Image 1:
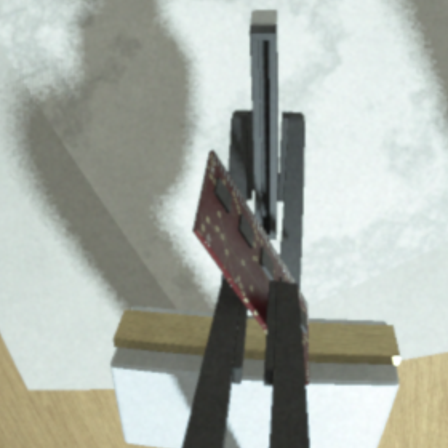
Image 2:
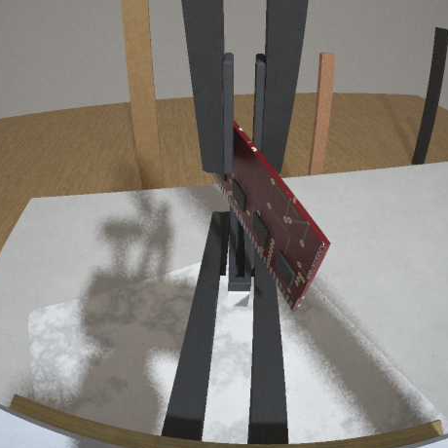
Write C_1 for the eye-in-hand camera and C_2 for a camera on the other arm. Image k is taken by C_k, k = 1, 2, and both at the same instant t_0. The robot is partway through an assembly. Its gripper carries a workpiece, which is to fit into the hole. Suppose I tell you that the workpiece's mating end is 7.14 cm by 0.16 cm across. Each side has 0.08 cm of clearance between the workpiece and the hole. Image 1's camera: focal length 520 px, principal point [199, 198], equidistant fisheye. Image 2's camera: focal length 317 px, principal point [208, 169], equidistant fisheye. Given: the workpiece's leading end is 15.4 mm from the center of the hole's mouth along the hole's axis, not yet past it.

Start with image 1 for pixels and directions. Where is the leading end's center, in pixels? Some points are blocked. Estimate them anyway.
[264, 235]
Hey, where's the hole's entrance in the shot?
[265, 148]
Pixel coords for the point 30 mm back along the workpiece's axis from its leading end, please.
[260, 306]
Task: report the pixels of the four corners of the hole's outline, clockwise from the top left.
[257, 40], [269, 40], [270, 235], [261, 235]
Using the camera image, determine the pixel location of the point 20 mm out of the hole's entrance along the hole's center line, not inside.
[264, 185]
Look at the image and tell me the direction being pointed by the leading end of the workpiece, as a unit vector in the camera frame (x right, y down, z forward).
[0.13, -0.61, 0.79]
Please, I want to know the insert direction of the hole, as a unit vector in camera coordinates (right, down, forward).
[0.13, -0.61, 0.79]
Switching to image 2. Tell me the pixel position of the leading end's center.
[241, 221]
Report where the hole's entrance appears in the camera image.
[239, 199]
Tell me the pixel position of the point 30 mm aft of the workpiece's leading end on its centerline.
[245, 153]
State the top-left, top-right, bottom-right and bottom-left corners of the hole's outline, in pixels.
[235, 144], [242, 144], [244, 277], [235, 277]
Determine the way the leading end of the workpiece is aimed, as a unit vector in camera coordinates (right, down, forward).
[0.04, 0.72, 0.69]
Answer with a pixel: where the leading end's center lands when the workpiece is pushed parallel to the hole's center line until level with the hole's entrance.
[240, 245]
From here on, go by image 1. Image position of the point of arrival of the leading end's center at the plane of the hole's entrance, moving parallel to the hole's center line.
[266, 206]
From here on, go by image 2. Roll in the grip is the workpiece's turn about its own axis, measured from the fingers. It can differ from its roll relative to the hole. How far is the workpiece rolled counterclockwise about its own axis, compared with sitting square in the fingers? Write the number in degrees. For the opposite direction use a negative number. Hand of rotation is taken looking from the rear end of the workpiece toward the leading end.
27.7
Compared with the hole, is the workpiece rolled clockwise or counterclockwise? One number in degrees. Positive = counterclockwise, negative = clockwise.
25.2
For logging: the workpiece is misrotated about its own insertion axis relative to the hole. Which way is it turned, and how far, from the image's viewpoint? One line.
counterclockwise 25.2 degrees
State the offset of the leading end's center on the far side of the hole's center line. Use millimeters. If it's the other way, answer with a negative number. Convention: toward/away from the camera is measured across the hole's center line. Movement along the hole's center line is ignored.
-23.1
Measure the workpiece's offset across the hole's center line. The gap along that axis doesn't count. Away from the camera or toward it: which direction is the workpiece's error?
Toward the camera.
